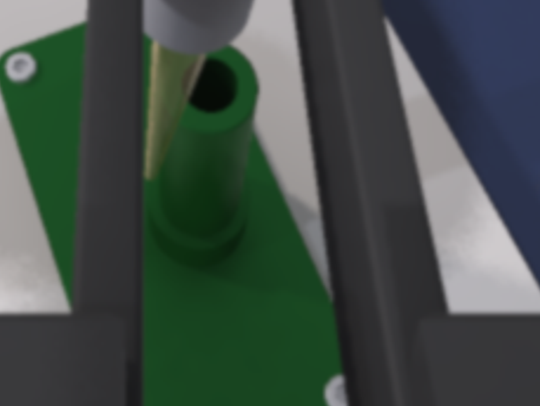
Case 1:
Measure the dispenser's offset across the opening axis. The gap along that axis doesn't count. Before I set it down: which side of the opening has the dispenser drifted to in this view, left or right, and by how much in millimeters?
Left, 7.8 millimeters

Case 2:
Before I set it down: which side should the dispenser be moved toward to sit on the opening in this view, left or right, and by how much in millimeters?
Right, 7.8 millimeters

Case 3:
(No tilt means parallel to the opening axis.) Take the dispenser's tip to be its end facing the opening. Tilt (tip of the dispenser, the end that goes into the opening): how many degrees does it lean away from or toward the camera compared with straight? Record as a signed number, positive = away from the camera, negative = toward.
-3°

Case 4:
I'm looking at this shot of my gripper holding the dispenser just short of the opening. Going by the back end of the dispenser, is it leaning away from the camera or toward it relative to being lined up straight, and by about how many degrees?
Away from the camera, 3°

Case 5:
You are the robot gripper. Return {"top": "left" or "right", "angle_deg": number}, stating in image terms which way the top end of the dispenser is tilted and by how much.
{"top": "right", "angle_deg": 5}

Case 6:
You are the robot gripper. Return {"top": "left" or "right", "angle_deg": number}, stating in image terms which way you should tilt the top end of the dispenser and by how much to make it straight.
{"top": "left", "angle_deg": 5}

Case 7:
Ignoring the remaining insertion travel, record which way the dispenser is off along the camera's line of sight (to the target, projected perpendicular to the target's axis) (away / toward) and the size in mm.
Toward, 17.0 mm

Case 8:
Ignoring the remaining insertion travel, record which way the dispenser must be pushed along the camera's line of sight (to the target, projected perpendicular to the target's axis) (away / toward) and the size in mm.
Away, 17.0 mm
